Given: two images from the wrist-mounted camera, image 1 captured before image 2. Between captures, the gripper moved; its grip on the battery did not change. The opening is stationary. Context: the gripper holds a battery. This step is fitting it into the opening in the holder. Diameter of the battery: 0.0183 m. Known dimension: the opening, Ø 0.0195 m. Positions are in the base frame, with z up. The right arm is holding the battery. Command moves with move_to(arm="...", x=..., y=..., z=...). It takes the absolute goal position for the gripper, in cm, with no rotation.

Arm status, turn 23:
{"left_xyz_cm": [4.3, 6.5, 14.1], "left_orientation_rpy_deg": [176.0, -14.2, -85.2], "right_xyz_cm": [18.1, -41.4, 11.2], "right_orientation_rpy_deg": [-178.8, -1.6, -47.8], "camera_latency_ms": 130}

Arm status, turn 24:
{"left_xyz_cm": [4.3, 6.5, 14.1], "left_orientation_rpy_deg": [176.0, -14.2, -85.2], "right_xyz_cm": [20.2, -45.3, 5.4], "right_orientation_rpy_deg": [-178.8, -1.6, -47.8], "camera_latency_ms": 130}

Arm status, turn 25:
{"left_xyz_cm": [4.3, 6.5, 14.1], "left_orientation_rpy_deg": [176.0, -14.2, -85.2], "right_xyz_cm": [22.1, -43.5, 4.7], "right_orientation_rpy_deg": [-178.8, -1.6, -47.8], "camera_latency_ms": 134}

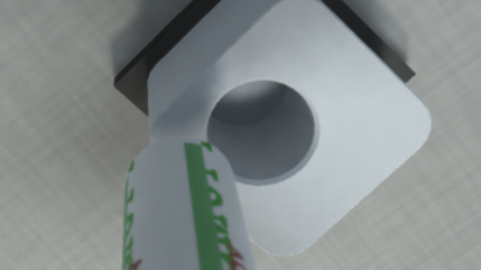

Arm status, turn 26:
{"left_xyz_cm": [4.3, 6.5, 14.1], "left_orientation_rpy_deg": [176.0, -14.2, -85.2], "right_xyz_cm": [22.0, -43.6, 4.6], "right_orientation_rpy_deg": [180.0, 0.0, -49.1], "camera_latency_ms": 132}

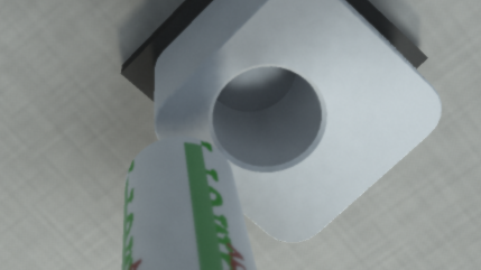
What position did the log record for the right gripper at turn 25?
[22.1, -43.5, 4.7]

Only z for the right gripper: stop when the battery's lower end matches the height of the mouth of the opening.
move_to(arm="right", x=22.0, y=-43.6, z=3.8)

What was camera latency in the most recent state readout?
132 ms

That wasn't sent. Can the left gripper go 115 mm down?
move_to(arm="left", x=4.3, y=6.5, z=2.6)
